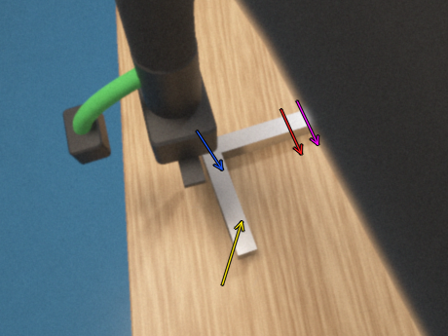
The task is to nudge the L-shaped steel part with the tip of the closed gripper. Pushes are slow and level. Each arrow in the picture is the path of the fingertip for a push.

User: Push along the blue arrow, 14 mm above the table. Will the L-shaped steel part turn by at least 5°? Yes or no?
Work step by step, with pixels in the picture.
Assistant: The push goes from (197, 131) to (221, 169).
In the picture, it goes mostly down.
The center of mass is at (253, 161).
The push's line passes left of the center of mass.
Pushing down, left of the center of mass, turns it counterclockwise.
Answer: Yes
